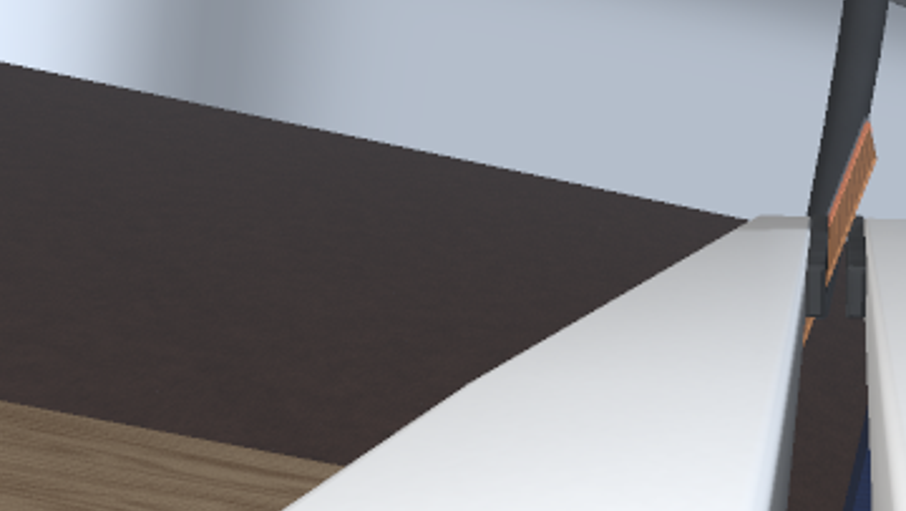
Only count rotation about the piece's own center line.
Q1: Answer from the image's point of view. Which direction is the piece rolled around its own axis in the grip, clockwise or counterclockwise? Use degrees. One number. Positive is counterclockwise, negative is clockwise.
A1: -19
